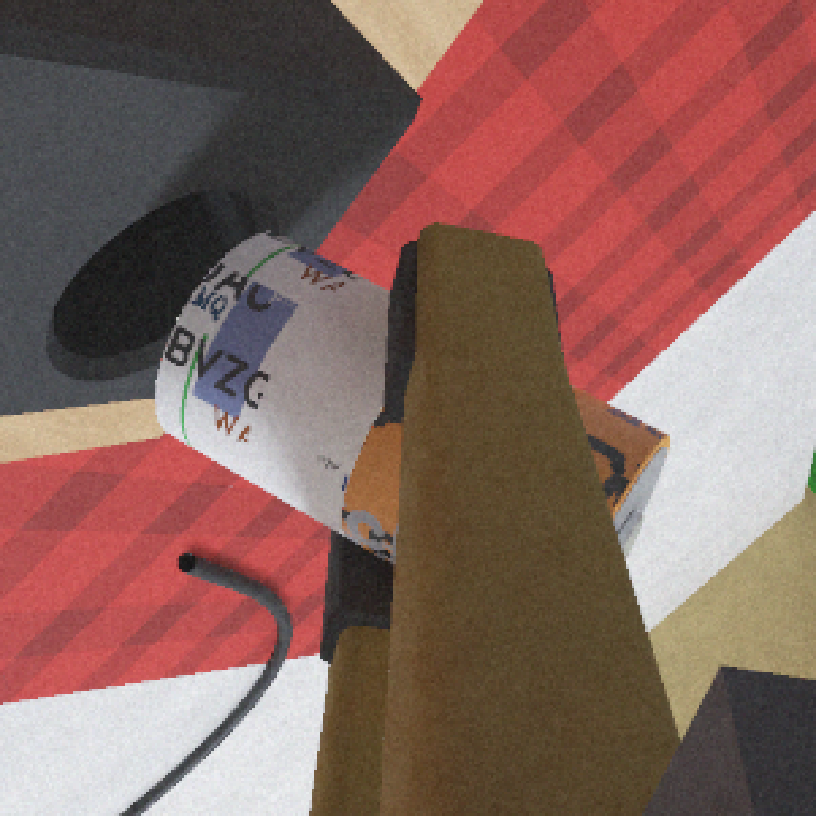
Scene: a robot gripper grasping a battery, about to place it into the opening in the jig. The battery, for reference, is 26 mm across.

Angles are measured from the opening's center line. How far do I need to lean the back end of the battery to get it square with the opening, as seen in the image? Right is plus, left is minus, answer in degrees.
-20.9°

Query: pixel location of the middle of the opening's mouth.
(167, 287)

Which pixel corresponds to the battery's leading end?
(226, 334)

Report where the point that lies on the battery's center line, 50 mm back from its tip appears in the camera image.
(613, 547)

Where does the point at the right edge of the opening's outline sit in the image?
(261, 217)

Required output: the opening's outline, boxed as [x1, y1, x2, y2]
[62, 200, 265, 369]

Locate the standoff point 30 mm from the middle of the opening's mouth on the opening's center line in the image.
(317, 480)

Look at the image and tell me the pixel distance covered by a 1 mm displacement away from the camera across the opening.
4.2

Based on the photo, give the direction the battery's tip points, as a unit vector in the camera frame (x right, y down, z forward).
[-0.85, -0.44, 0.29]

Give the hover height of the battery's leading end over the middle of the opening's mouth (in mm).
9.2 mm

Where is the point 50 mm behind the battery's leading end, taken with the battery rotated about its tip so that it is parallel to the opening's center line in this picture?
(501, 683)

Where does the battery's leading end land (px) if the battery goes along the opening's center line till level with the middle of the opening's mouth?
(182, 278)
